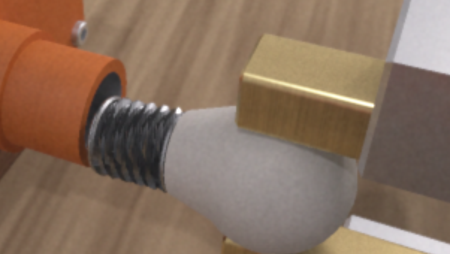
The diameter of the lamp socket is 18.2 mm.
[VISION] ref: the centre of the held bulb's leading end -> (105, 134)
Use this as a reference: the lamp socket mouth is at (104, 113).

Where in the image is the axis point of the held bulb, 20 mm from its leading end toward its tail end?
(196, 156)
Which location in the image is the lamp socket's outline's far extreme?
(117, 117)
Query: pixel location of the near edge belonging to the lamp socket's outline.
(89, 108)
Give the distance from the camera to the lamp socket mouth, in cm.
15.6 cm
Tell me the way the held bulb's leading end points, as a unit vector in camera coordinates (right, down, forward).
[-0.87, -0.19, 0.45]
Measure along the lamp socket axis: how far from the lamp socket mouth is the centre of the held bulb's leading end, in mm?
3 mm
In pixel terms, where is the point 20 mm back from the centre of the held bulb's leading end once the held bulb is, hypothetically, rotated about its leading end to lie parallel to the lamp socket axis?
(198, 162)
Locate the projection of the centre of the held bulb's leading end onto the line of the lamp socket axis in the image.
(117, 117)
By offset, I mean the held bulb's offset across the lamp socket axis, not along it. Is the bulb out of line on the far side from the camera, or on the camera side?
On the camera side, 4 mm.
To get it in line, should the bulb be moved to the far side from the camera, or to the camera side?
To the far side from the camera, 4 mm.
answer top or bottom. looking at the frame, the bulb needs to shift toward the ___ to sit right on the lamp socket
top
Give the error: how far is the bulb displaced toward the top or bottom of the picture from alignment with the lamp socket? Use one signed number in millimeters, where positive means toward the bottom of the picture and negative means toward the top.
+4 mm
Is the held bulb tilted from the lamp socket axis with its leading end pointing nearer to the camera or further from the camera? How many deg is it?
6° further
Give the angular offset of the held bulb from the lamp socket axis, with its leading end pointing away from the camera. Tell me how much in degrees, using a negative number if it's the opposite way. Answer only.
6
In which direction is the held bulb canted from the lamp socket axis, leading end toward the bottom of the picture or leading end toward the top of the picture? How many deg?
3° down
